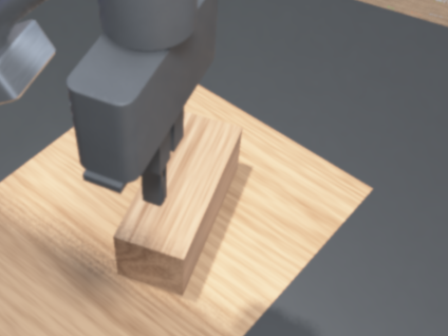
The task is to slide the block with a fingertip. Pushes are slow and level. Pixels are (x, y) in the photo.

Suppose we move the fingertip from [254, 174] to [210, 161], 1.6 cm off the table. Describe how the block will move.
It slides, and turns counterclockwise by about 20° (seen from above).
